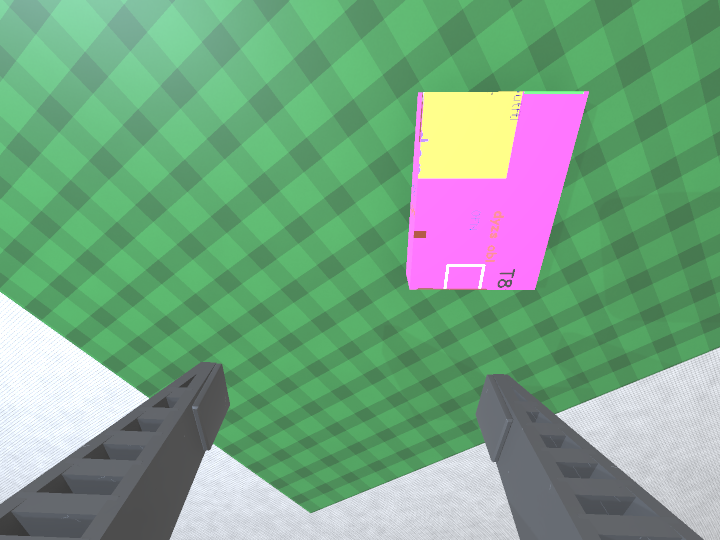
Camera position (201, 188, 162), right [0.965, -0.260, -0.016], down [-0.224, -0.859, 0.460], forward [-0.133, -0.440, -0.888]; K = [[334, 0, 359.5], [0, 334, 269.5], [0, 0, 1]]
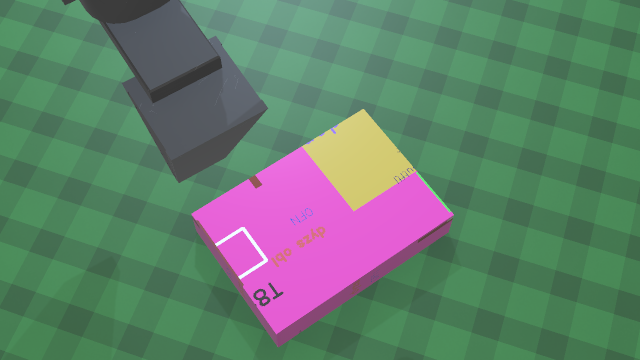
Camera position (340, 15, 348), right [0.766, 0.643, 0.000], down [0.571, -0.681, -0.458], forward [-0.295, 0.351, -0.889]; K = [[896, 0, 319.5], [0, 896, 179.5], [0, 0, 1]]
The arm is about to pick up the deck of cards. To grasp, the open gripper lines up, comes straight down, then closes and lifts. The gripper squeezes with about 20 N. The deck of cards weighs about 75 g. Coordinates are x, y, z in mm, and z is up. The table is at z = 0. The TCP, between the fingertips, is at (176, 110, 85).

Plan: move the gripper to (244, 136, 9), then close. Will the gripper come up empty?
No

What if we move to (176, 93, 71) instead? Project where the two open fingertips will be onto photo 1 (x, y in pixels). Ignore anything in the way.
(260, 385) and (473, 394)

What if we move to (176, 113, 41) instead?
(262, 300) and (448, 307)

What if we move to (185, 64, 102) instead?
(294, 516) and (537, 526)

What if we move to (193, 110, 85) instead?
(275, 373) and (534, 384)

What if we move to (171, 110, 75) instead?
(222, 363) and (454, 372)

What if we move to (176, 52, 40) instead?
(308, 397) and (465, 403)

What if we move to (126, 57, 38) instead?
(216, 404) and (366, 410)

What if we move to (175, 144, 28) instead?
(238, 224) and (426, 232)
